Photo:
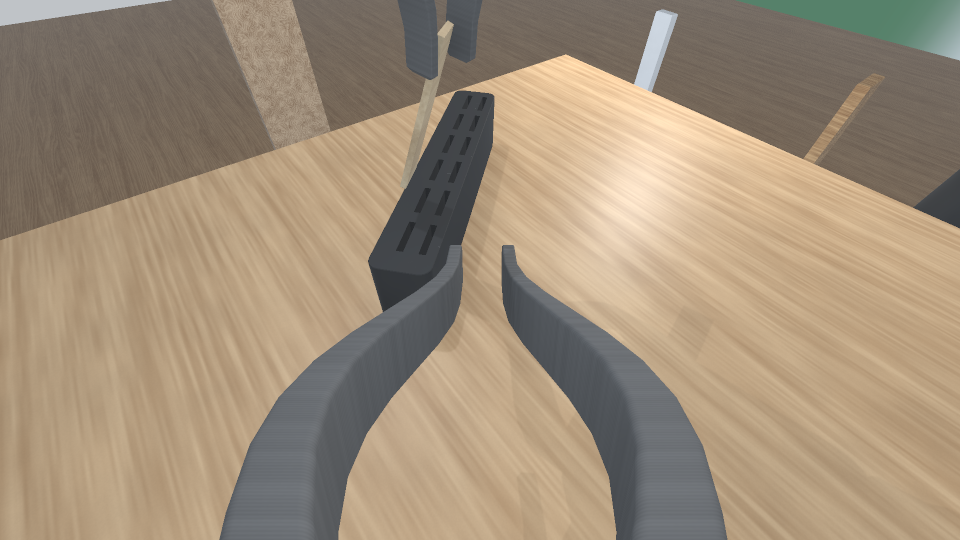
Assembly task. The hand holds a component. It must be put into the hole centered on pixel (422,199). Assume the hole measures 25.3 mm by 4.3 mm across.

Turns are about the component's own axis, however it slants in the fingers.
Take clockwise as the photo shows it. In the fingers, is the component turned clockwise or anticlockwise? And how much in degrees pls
Anticlockwise, 28°
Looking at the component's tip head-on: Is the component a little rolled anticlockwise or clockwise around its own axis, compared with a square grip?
Clockwise
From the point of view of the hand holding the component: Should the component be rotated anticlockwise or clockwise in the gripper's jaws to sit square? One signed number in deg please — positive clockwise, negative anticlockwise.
28
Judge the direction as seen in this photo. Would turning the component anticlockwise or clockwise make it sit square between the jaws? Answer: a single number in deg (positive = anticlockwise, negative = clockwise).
-28
